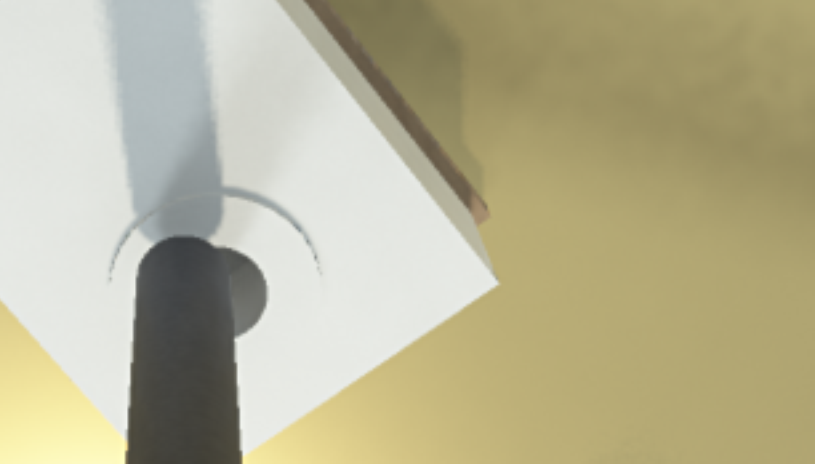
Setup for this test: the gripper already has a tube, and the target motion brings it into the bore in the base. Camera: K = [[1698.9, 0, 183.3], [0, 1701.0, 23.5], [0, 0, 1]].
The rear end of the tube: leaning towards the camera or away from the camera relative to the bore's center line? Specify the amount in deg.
0°
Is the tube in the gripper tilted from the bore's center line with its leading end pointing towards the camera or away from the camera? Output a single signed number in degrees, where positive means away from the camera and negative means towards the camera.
0
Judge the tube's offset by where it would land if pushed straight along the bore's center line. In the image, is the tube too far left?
Yes
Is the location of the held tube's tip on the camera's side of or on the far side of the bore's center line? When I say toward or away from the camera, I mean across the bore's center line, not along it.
Camera's side
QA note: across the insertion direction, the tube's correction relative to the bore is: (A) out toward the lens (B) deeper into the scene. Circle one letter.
B
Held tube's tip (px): (183, 279)
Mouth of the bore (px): (215, 294)
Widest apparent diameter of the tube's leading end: 95 px
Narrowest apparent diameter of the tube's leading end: 86 px
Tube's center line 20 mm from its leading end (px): (183, 360)
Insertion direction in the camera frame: [0.00, -0.30, 0.95]
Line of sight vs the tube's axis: 26°
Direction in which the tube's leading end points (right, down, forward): [0.00, -0.30, 0.95]
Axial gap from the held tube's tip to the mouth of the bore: 7.5 mm
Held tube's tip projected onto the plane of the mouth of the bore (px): (183, 252)
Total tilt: 0°
